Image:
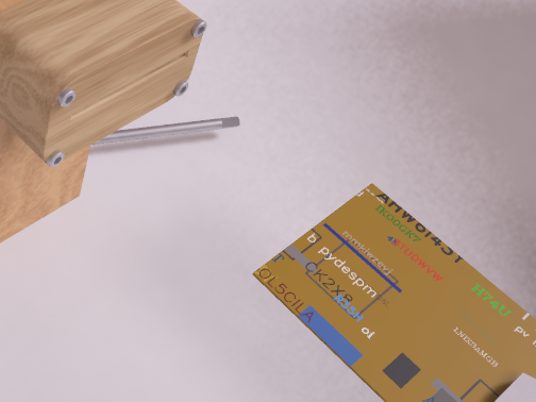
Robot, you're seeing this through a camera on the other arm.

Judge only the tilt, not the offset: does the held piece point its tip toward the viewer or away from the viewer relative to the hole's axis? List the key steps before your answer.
If it were straight, the held piece would be seen about 77° from end-on
It's seen about 79° from end-on
Its tail end leans 79 - 77 = 2° away from the viewer, so its tip points toward the viewer
Answer: toward
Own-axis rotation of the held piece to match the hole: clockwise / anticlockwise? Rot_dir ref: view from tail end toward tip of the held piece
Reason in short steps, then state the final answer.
Across its tip, its midline runs from [255, 270] to [368, 185]
Matched to the hole, that would run from [257, 268] to [367, 187]
So it's rolled about 2° anticlockwise
Answer: clockwise
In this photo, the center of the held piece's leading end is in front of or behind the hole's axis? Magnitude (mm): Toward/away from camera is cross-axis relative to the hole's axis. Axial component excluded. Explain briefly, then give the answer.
Tip at [314, 226], hole at [132, 84]
Gap along the axis ≈ 80.8 mm
Pushed straight in, it lands at [122, 67]
Its miss has a component of 18.0 px toward the viewer
Scale that way ≈ 1.33 px/mm
Offset = 18.0 / 1.33 = 13.5 mm
Answer: in front, 13.5 mm
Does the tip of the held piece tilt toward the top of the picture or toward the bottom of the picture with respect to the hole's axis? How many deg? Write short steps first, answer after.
Tip at [314, 226]
50 mm back along its center line: [460, 357]
If it were straight, that would be at [465, 351]
The difference has a component of 7.2 px toward the bottom of the picture
At about 3.83 px/mm, that's 7.2 / 3.83 = 1.9 mm
Its tail end leans asin(1.9 / 50) = 2° that way, so its tip points toward the top of the picture
Answer: up, 2°
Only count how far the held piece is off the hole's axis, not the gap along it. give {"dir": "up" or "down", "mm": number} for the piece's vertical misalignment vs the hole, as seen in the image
{"dir": "up", "mm": 2.3}
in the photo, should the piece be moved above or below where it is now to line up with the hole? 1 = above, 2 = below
2
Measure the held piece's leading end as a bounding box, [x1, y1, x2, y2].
[255, 184, 369, 271]
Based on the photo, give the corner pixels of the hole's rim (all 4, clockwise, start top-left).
[74, 113], [186, 53], [185, 57], [73, 117]
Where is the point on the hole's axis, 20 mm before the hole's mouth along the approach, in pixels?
[173, 118]
